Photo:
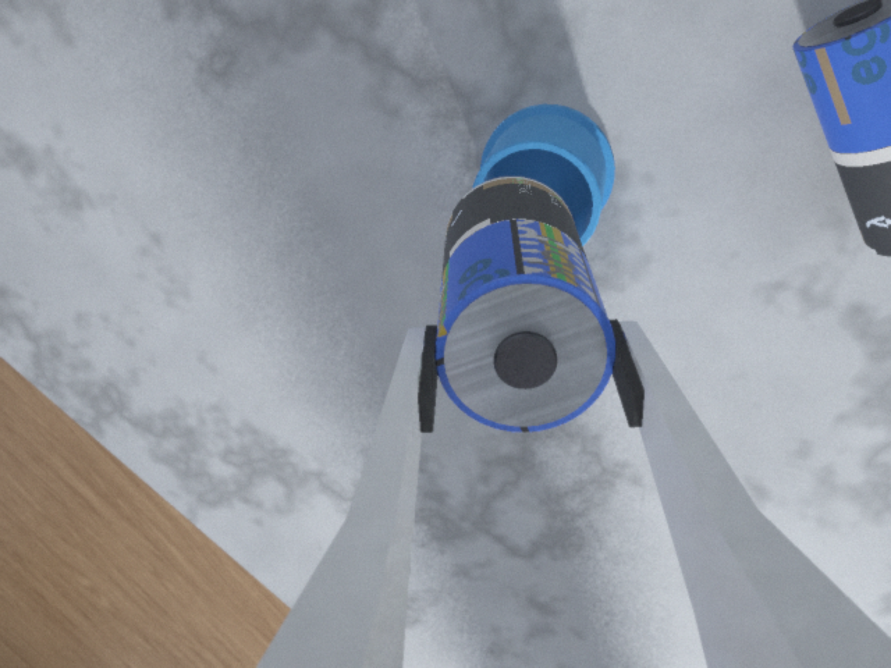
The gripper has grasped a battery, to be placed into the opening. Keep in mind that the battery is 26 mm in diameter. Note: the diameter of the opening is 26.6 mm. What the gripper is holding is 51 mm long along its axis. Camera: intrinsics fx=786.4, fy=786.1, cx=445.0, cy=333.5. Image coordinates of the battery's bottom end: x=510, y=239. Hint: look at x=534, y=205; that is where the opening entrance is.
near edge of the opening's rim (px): x=554, y=152
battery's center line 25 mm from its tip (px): x=516, y=289
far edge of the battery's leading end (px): x=490, y=295
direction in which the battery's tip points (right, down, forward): [0.03, -0.45, 0.89]
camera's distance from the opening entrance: 18.6 cm
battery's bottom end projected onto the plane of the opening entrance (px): x=529, y=192
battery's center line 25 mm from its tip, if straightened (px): x=487, y=296
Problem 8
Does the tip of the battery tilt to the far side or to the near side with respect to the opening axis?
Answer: far side
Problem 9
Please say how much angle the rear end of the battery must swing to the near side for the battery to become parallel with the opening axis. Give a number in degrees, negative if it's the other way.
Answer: -7
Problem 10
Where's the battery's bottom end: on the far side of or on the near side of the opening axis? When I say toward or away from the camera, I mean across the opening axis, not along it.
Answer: near side
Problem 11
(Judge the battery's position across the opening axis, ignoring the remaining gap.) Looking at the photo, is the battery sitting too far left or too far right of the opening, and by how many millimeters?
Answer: Too far left, 2.3 mm
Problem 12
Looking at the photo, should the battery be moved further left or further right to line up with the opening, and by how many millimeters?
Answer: Further right, 2.3 mm
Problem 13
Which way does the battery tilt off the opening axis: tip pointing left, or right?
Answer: left
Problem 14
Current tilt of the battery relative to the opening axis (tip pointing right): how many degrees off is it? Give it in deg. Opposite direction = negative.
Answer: -10
